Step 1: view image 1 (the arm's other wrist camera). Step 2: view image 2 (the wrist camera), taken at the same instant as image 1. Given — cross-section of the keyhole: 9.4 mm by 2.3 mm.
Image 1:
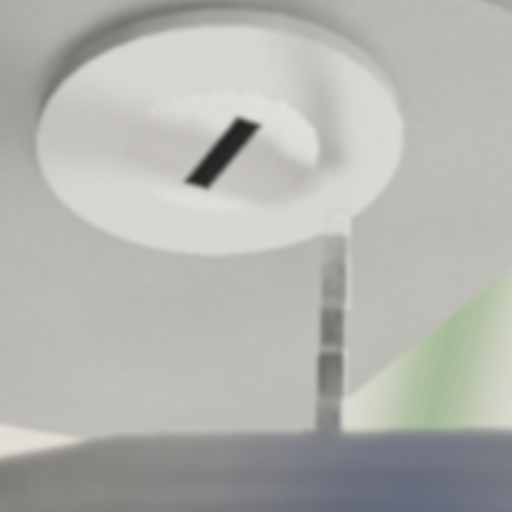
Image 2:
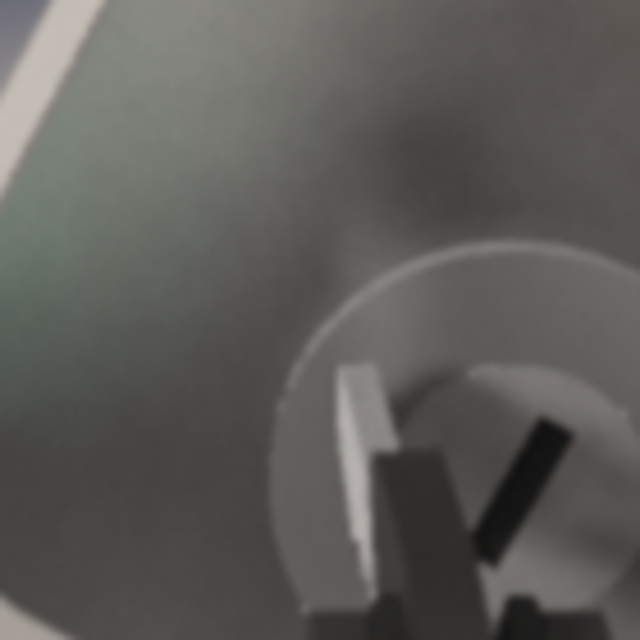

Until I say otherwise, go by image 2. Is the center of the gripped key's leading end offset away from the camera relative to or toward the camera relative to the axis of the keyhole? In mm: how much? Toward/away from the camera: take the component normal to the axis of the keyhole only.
toward, 5.7 mm
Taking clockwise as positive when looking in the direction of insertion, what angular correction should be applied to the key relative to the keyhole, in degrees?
32°
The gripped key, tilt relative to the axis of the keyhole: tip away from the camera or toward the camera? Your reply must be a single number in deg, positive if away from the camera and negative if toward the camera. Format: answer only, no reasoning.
-3
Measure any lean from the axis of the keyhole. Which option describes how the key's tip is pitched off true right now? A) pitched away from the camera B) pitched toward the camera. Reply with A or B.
B
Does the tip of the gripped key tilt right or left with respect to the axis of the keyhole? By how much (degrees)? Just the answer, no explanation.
left, 6°
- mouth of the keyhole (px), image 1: (221, 153)
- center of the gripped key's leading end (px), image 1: (337, 217)
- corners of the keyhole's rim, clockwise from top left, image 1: (236, 114), (264, 123), (207, 190), (181, 182)
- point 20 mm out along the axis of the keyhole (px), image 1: (230, 381)
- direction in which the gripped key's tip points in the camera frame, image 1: [0.04, -0.85, 0.53]
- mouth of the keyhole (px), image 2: (518, 492)
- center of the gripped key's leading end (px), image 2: (355, 420)
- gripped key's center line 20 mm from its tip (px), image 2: (400, 591)
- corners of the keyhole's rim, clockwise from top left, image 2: (540, 413), (576, 433), (496, 570), (459, 551)
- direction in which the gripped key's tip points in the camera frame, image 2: [0.00, -0.16, 0.99]
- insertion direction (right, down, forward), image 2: [0.11, -0.12, 0.99]
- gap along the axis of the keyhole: 2.8 mm
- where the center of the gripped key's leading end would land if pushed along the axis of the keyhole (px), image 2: (356, 402)
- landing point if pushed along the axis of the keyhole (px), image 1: (335, 189)
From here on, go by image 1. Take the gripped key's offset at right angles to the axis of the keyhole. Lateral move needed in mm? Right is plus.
-8.8 mm
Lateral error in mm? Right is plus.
8.8 mm
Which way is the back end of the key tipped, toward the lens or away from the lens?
Toward the lens
